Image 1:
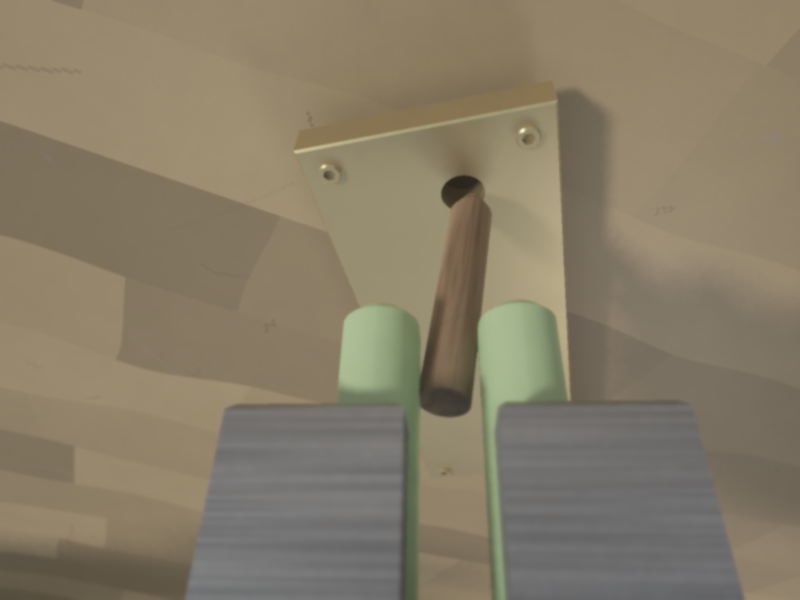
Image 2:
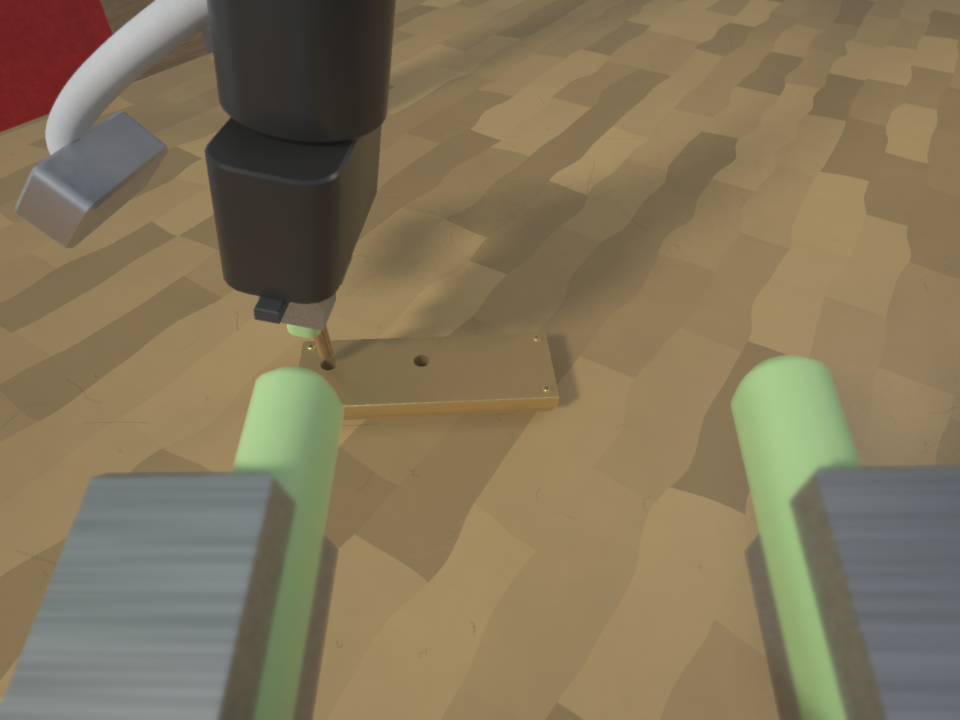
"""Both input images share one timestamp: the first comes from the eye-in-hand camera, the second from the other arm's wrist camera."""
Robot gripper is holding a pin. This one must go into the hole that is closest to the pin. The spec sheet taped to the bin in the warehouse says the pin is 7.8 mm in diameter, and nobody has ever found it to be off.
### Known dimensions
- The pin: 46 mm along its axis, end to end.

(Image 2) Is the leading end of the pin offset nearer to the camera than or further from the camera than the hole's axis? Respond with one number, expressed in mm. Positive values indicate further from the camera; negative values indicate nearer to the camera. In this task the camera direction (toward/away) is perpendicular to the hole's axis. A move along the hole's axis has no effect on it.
2
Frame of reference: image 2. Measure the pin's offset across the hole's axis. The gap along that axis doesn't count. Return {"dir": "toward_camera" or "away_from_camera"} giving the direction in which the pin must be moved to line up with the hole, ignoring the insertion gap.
{"dir": "toward_camera"}
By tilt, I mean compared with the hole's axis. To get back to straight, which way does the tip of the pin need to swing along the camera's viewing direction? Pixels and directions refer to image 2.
Toward the camera
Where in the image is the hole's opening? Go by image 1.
[462, 193]
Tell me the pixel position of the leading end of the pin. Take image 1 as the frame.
[473, 199]
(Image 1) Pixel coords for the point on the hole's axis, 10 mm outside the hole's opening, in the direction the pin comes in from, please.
[464, 226]
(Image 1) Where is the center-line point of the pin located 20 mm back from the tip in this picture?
[462, 272]
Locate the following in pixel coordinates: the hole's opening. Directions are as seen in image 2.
[328, 364]
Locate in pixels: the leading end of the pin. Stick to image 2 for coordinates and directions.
[327, 358]
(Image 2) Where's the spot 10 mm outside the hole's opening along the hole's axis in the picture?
[325, 350]
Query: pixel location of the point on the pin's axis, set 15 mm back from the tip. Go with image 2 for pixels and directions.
[322, 340]
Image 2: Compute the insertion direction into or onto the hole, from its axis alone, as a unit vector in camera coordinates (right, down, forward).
[-0.01, 0.70, 0.71]
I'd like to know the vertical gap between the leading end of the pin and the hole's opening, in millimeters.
3 mm
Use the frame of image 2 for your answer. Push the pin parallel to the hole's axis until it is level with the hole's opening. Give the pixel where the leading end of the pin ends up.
[328, 361]
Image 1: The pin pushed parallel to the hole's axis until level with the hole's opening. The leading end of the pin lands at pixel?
[472, 191]
